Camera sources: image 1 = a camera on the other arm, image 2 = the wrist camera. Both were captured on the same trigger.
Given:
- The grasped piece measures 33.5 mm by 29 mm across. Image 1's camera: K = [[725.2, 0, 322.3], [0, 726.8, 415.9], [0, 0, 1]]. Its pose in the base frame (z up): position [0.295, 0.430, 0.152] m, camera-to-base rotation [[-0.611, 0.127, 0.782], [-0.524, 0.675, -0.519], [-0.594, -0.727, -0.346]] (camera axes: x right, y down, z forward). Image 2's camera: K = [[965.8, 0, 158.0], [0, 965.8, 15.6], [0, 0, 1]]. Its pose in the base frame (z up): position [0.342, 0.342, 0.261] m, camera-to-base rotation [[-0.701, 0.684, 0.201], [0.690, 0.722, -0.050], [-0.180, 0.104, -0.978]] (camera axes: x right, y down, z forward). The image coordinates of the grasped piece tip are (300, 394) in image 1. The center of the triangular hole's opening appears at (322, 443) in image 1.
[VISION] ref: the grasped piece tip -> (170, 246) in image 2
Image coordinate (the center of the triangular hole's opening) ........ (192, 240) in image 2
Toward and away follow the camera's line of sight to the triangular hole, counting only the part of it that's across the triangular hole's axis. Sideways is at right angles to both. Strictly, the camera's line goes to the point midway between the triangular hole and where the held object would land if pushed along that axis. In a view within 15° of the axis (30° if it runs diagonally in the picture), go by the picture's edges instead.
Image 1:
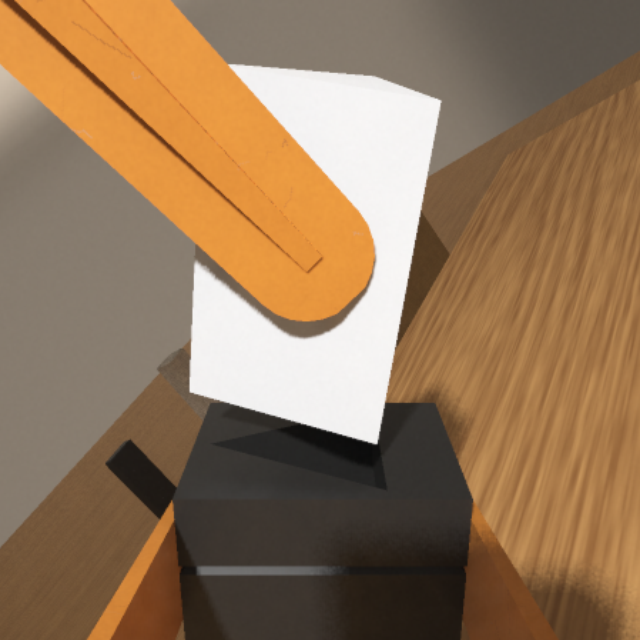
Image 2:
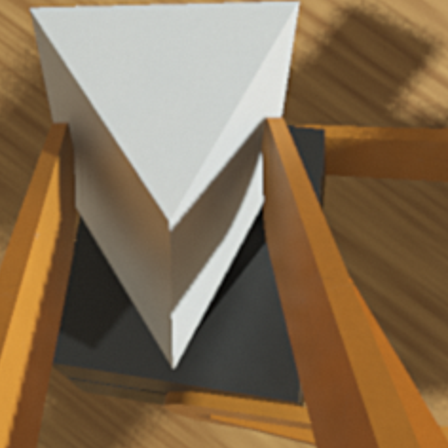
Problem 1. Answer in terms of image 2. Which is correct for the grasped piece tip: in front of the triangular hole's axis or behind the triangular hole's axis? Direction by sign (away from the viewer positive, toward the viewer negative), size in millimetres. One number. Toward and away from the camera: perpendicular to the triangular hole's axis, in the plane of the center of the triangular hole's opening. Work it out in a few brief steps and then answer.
Image 2: tip at (170, 246), triangular hole at (192, 240)
Image 1: tip at (300, 394), triangular hole at (322, 443)
Let g be the gap along the axis, d the offset away from image 2's camera, and s the offset to the right in image 2
s ≈ -3.6 mm
In image 2 it looks 0.5 mm out along the axis: 0.32 g + 0.95 d + 0.03 s = 0.5
In image 1 it looks 8.7 mm out along the axis: 0.91 g + 0.22 d - 0.35 s = 8.7
Solving: g = 8.7 mm, d = -2.3 mm
Answer: -2.3
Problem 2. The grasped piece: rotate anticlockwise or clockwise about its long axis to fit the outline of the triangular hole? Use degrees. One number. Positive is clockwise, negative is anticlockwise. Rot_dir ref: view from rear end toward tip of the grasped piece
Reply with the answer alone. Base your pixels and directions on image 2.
12
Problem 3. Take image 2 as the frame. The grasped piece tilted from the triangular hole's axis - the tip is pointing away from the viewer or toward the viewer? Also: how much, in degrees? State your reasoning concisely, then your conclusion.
Tip at (170, 246)
50 mm back along its center line: (166, 74)
If it were straight, that would be at (111, 114)
The difference has a component of 19.0 px away from the viewer
At about 7.51 px/mm, that's 19.0 / 7.51 = 2.5 mm
Its rear end leans asin(2.5 / 50) = 3° that way, so its tip points toward the viewer
Answer: Toward, 3°
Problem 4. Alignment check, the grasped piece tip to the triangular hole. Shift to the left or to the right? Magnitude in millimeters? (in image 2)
Right, 3.6 mm
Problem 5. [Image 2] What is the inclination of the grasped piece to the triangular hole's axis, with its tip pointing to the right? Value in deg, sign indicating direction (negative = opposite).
-9
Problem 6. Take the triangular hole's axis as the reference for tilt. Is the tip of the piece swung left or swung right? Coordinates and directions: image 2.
It's swung left.
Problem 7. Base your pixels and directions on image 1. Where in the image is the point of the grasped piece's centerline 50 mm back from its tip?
(338, 86)
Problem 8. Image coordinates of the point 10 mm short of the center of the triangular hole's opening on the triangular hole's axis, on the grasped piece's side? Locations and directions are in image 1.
(322, 391)
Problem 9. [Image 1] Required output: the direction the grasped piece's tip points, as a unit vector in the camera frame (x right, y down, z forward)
[-0.12, 0.87, 0.47]
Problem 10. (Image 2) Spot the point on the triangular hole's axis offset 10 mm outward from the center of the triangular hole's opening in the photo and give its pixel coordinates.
(184, 221)
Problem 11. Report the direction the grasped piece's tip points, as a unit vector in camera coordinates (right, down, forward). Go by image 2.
[0.02, 0.60, 0.80]
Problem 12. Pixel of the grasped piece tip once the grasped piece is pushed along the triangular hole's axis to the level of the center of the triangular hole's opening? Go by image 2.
(177, 262)
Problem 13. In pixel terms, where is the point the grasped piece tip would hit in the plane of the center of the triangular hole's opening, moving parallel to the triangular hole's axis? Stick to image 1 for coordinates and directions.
(301, 439)
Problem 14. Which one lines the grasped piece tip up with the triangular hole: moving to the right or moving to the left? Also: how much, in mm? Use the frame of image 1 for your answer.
Right, 3.9 mm
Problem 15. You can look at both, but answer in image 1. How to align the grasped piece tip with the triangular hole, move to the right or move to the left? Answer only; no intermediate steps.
Right
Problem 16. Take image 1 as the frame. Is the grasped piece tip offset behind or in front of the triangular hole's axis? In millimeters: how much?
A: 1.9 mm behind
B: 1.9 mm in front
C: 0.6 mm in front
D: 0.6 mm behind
A
